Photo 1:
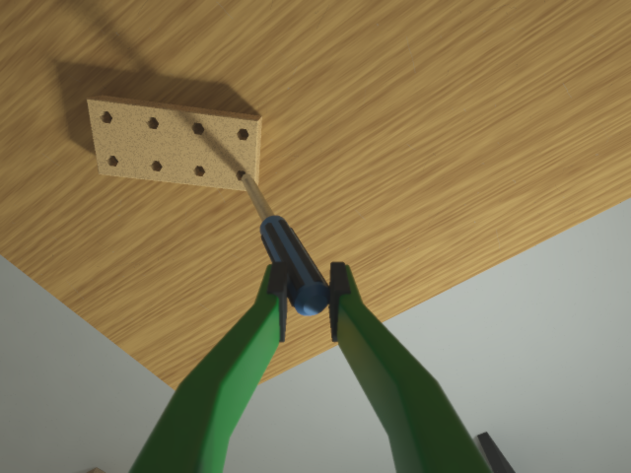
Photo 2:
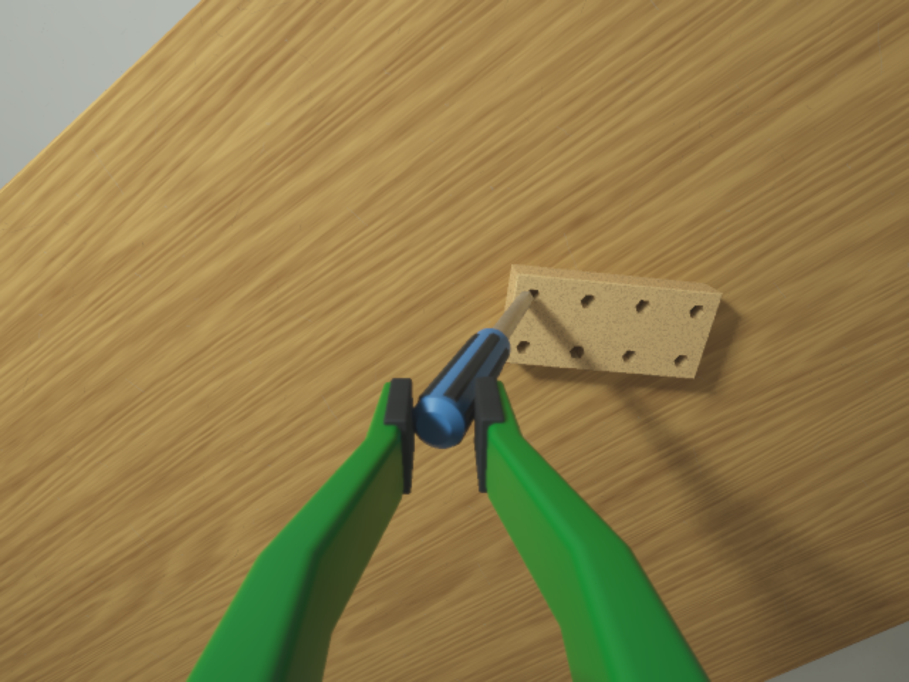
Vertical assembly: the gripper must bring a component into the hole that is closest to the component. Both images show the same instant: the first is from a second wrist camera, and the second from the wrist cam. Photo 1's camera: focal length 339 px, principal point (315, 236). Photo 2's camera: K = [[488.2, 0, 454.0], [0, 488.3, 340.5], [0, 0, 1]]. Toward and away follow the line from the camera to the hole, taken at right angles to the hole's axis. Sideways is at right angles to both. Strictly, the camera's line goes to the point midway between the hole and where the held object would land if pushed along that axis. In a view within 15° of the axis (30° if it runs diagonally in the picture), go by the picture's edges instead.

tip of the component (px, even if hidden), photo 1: (246, 178)
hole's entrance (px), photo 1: (241, 176)
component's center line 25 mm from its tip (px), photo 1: (253, 190)
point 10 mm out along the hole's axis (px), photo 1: (239, 179)
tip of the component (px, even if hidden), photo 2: (525, 297)
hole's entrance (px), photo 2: (532, 296)
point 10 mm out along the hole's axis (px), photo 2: (536, 301)
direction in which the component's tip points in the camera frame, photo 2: [0.30, -0.32, 0.90]
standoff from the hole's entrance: 4.4 mm
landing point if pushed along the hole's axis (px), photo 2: (524, 295)
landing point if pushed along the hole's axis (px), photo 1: (247, 176)

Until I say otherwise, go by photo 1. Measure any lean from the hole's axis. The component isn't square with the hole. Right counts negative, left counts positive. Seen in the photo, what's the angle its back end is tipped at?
-18°

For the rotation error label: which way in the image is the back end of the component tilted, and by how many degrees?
Right, 18°

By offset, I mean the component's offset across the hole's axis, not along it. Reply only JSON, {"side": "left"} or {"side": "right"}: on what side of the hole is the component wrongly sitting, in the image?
{"side": "right"}

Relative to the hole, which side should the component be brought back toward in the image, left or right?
Left

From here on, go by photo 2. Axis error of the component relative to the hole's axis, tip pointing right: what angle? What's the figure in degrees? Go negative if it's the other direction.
15

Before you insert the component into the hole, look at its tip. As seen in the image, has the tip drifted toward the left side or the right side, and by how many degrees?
The right side, 15 degrees
